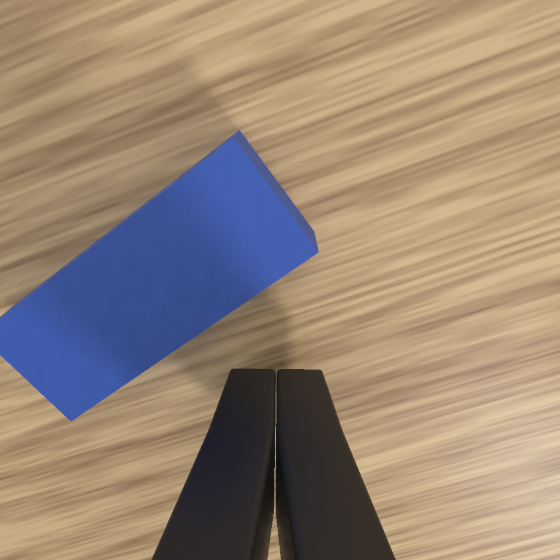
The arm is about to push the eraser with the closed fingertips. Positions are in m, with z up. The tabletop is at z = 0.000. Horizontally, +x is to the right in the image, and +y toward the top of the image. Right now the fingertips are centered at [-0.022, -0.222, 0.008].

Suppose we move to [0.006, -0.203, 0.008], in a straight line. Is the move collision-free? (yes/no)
yes

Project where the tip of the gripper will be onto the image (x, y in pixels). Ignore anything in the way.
[423, 324]
